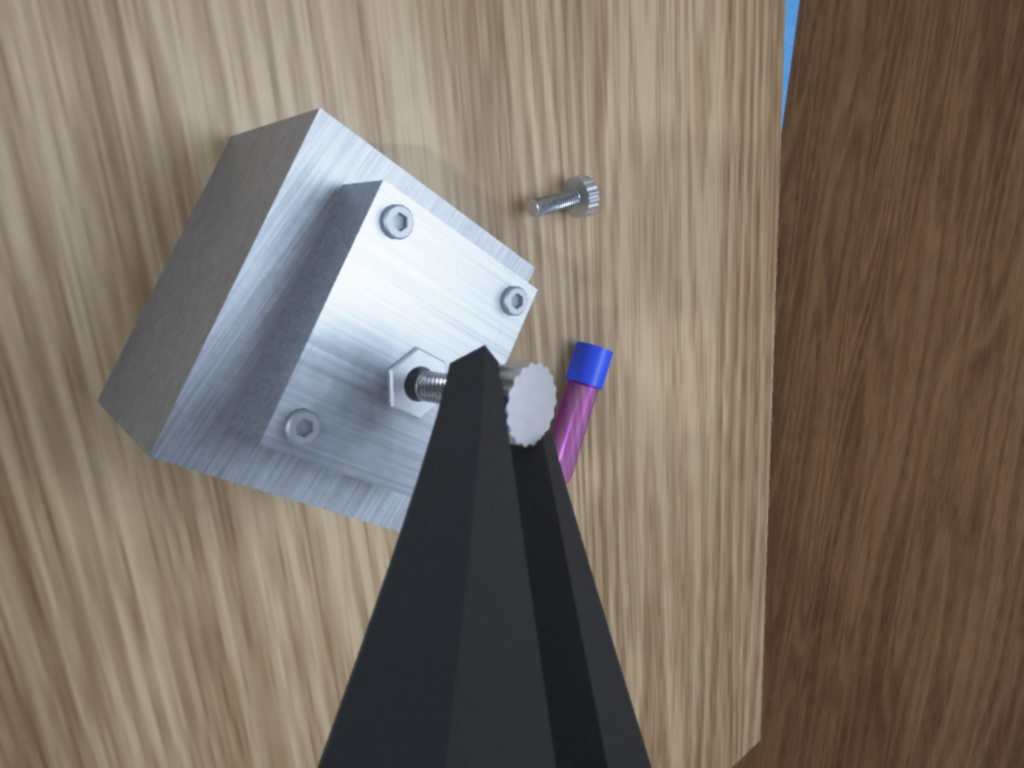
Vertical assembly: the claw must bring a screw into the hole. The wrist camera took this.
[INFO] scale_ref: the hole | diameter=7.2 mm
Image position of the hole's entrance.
x=419, y=384
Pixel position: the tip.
x=425, y=385
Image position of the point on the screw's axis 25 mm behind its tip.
x=532, y=404
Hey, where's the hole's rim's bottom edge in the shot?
x=414, y=401
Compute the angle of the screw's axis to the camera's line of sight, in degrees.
46°
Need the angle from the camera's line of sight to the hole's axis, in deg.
34°
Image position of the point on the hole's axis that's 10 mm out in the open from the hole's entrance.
x=448, y=393
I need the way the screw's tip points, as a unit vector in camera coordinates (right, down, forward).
[-0.79, -0.12, 0.60]
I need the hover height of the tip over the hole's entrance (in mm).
5.9 mm
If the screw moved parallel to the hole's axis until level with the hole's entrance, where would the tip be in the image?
x=409, y=380
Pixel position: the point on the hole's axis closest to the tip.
x=436, y=389
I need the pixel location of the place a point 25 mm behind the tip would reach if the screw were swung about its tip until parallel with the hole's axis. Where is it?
x=508, y=412
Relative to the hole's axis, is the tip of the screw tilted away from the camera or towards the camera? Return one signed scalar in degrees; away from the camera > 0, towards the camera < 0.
-12
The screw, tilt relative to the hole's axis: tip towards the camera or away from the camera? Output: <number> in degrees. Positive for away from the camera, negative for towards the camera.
-12
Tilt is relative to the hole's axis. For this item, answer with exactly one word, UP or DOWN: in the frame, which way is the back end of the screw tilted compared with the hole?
UP
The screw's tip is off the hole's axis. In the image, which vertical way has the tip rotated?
Down
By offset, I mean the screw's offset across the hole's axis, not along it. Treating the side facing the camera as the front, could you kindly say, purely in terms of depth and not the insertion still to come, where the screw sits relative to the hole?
In front of it
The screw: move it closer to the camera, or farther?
Farther
